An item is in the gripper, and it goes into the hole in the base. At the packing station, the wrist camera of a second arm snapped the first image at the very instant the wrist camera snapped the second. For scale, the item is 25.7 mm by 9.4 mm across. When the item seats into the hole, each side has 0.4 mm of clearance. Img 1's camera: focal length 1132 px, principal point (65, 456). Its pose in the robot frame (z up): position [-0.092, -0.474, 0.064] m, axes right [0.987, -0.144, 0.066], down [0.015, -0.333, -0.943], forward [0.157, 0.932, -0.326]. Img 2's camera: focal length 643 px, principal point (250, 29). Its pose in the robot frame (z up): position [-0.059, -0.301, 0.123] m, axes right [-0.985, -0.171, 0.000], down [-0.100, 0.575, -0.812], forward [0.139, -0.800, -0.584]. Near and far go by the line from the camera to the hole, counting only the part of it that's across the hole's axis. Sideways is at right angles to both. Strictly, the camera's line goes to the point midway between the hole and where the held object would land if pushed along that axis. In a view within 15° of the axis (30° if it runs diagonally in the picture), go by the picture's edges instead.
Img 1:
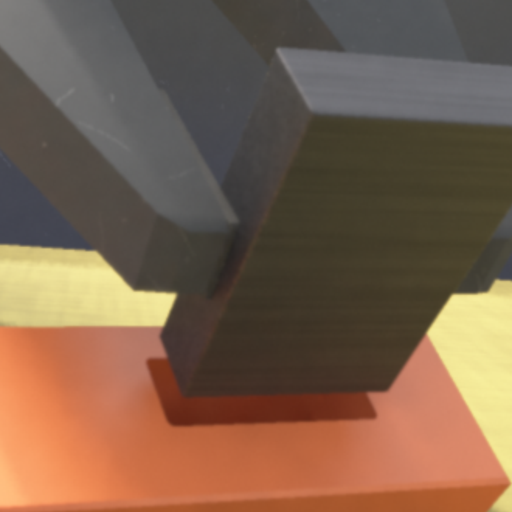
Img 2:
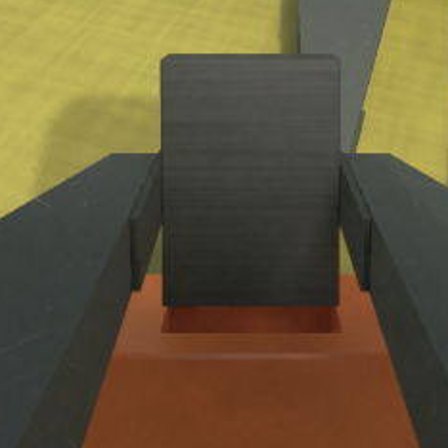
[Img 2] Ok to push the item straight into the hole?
Yes. It's lined up and straight, so guide it straight in.
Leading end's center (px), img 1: (275, 363)
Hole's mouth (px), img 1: (262, 388)
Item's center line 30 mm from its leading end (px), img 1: (394, 142)
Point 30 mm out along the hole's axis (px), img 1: (376, 178)
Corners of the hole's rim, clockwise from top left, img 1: (143, 357), (347, 354), (379, 419), (168, 427)
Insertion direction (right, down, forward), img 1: [-0.22, 0.62, 0.76]
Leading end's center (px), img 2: (250, 292)
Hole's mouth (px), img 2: (251, 315)
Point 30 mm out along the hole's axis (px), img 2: (251, 120)
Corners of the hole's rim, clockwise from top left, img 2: (168, 299), (334, 299), (343, 333), (159, 333)
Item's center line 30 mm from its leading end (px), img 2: (250, 95)
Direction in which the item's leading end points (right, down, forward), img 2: [0.00, 1.00, 0.05]
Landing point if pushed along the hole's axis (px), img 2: (250, 316)
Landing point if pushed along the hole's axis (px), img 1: (262, 386)
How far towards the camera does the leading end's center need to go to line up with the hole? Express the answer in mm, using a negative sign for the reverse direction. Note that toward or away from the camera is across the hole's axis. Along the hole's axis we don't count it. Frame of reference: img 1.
+0.3
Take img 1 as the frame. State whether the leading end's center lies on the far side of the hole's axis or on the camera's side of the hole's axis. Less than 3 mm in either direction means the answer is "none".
none
